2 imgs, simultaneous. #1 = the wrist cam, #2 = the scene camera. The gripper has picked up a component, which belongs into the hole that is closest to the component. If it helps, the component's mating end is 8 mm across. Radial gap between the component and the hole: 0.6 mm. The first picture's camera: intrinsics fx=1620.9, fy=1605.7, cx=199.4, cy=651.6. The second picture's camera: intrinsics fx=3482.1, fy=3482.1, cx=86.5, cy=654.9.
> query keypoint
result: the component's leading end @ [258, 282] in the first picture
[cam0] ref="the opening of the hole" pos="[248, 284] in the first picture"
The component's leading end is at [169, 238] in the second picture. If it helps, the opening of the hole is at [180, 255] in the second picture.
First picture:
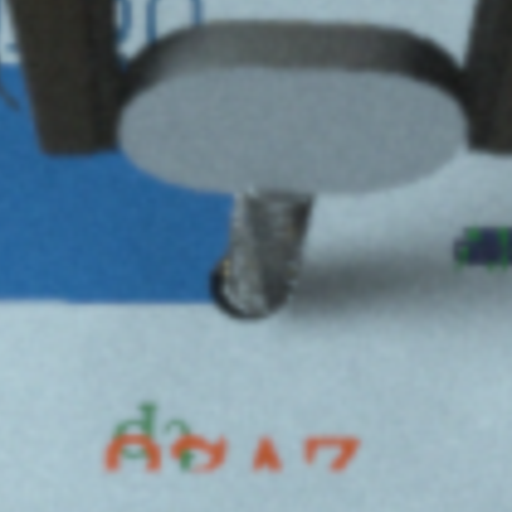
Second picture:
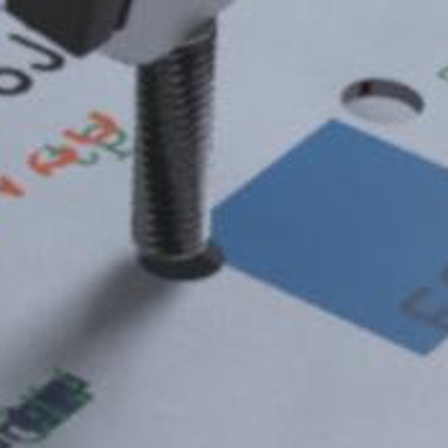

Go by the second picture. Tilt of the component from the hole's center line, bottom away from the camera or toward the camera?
away
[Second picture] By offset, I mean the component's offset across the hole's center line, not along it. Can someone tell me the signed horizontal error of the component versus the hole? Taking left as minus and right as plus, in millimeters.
-1.2 mm
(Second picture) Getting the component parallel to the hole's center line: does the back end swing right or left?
right
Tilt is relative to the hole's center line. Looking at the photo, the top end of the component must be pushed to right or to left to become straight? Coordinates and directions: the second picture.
right
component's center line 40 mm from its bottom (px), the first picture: [296, 89]
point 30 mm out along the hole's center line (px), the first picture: [257, 145]
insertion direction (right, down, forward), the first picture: [0.00, 0.22, 0.97]
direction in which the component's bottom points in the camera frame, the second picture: [-0.01, 0.73, 0.68]
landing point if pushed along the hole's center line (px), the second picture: [167, 256]
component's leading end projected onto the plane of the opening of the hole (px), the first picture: [257, 291]
